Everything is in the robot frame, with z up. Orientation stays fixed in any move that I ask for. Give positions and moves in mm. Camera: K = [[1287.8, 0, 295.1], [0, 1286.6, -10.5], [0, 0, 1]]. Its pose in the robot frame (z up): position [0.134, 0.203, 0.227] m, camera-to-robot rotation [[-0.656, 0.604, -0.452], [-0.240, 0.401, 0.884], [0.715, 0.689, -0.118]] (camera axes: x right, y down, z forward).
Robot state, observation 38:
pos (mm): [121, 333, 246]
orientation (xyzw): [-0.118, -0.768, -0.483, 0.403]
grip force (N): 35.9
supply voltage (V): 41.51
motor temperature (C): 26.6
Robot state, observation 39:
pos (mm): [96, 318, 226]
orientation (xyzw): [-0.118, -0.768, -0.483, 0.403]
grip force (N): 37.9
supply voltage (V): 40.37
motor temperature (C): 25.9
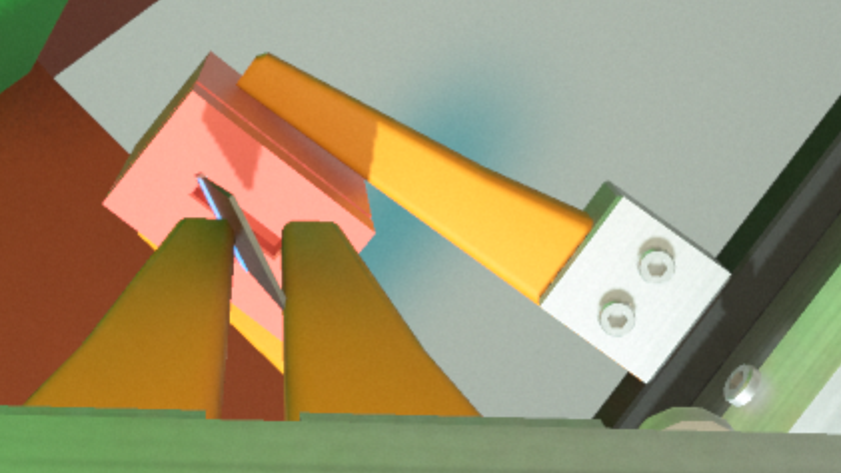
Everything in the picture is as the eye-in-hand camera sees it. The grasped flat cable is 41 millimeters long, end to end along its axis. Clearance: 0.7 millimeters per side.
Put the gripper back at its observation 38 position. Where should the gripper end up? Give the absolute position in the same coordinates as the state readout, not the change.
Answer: [121, 333, 246]
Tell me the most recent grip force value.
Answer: 37.9 N
